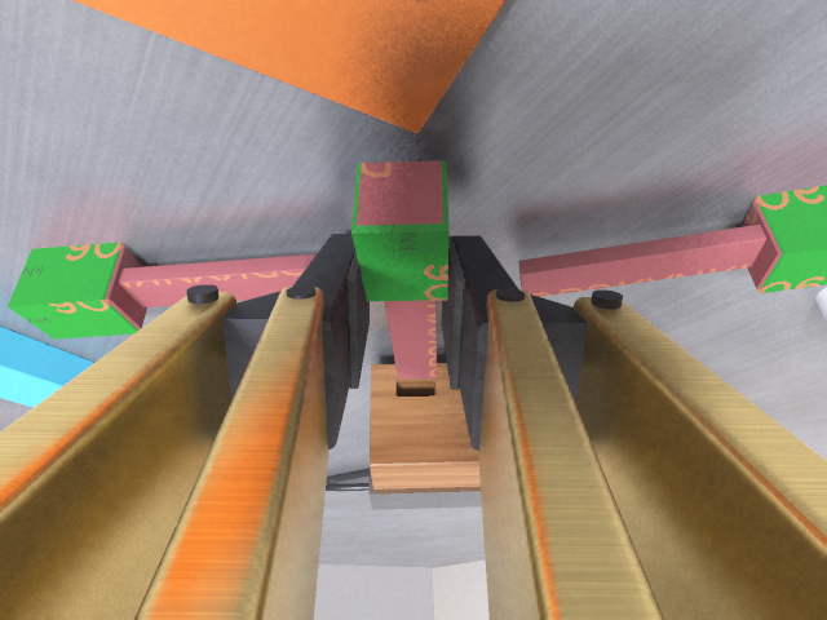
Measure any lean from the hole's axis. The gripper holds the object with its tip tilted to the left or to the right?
The tip is tilted to the right.
